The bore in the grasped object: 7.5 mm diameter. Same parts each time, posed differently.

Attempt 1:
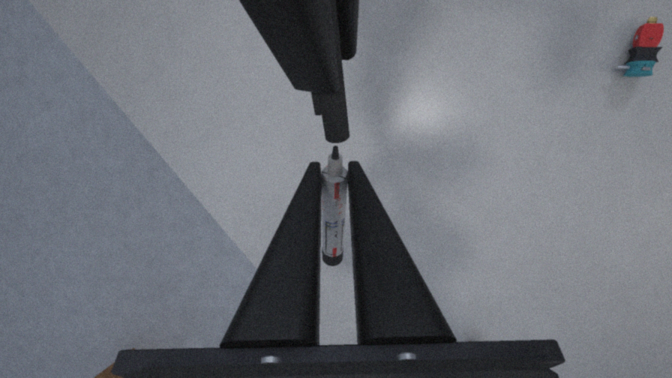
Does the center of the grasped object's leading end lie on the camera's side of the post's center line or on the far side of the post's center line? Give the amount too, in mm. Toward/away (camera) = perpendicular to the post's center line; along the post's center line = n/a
2 mm to the camera's side

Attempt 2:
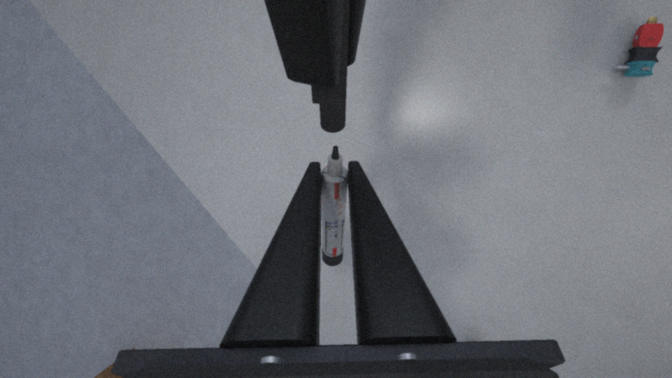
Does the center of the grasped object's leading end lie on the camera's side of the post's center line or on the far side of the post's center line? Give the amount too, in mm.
0 mm

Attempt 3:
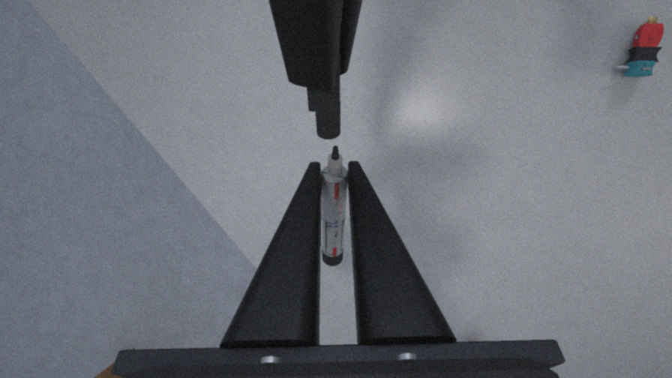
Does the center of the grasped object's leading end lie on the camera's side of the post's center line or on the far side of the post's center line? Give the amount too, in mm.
3 mm to the far side

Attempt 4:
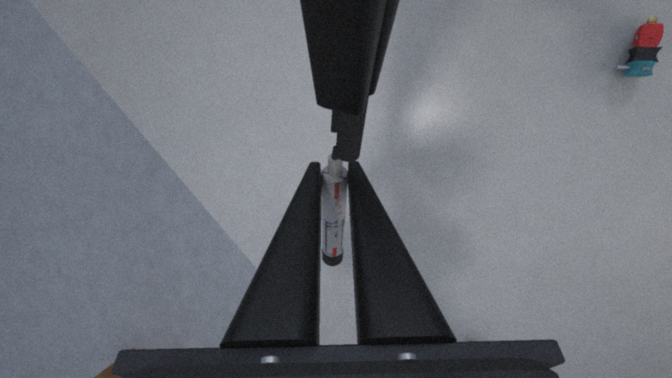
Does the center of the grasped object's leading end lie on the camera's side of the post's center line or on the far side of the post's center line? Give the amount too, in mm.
6 mm to the camera's side

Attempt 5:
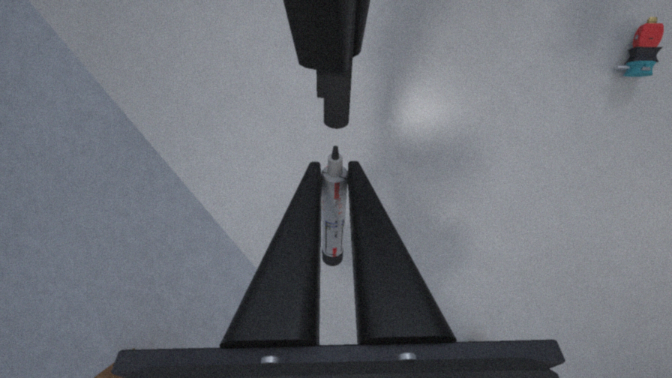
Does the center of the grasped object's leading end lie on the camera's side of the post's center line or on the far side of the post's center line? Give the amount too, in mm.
0 mm

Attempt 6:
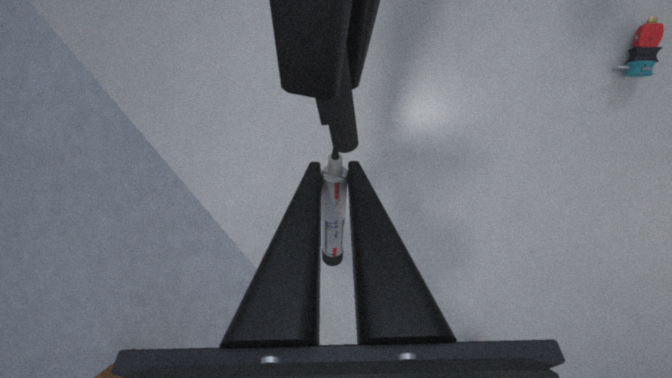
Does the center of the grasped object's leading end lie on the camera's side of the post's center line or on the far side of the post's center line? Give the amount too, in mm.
9 mm to the camera's side

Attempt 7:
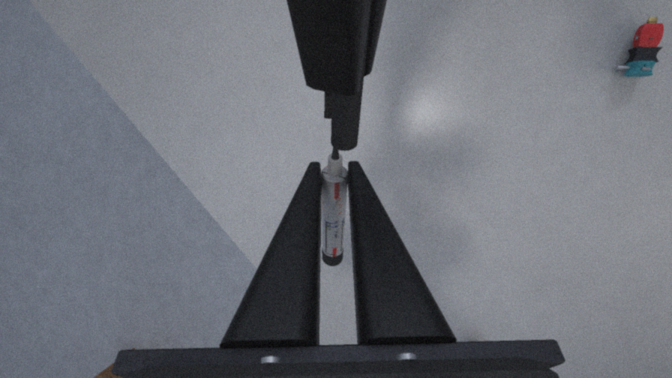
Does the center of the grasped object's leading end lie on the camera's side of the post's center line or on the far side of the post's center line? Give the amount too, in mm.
11 mm to the camera's side
